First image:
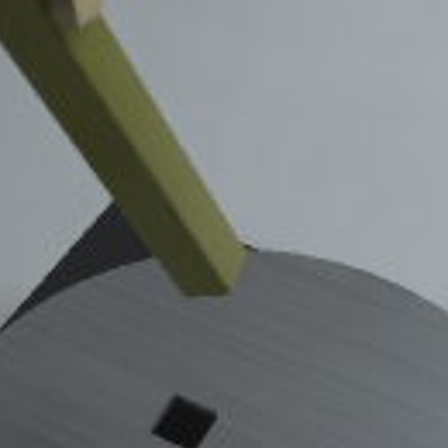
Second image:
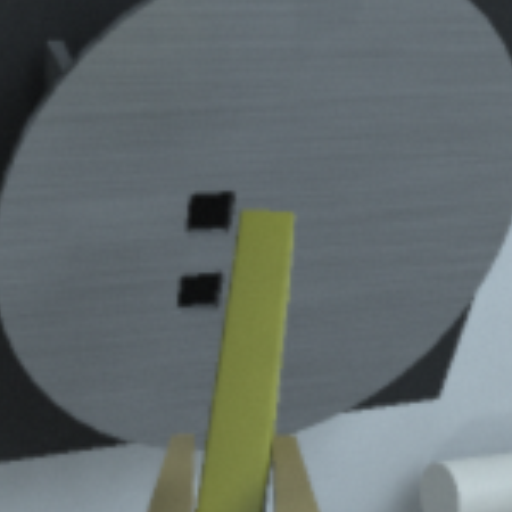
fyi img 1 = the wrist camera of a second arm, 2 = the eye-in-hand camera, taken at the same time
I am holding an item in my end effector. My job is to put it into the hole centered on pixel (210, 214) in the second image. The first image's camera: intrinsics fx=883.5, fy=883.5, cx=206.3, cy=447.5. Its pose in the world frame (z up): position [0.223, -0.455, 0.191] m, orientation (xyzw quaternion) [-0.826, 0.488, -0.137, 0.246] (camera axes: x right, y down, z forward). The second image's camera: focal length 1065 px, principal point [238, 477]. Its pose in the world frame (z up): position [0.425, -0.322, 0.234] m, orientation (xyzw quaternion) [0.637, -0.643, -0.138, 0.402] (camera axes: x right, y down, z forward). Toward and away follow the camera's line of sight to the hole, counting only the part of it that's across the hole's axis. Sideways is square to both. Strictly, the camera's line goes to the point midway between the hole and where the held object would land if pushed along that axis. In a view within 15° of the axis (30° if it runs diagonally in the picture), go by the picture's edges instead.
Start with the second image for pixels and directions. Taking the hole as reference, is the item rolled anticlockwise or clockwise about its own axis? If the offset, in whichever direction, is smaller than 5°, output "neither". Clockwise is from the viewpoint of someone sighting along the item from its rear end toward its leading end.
Anticlockwise
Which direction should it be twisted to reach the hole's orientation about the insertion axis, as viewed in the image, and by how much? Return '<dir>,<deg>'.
clockwise,9
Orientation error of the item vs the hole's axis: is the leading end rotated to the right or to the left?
Right
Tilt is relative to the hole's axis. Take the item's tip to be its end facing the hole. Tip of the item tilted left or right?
Right
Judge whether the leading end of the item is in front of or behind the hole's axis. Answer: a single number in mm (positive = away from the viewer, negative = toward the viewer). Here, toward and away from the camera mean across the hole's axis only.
-11.3
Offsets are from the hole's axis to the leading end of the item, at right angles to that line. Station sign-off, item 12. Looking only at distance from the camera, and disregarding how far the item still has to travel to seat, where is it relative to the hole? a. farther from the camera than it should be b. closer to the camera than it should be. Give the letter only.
b
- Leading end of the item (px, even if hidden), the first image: [216, 276]
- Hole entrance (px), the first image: [183, 422]
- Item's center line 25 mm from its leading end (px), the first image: [145, 170]
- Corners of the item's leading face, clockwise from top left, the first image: [203, 258], [245, 254], [230, 294], [186, 297]
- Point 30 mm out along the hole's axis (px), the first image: [177, 322]
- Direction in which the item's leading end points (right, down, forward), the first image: [0.45, 0.53, 0.72]
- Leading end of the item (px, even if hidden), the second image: [266, 230]
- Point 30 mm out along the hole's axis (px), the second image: [259, 295]
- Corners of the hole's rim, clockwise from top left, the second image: [189, 193], [236, 190], [230, 233], [184, 237]
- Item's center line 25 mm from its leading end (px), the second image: [255, 324]
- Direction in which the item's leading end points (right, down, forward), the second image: [0.10, -0.80, 0.59]
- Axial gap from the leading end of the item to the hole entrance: 28.4 mm
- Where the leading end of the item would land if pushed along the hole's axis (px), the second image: [217, 155]
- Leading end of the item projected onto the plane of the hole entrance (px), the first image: [216, 373]
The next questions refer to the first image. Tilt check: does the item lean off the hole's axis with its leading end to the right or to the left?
Right
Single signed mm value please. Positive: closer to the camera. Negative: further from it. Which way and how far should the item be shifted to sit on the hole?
11.9
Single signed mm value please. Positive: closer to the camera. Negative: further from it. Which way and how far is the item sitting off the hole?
-11.9
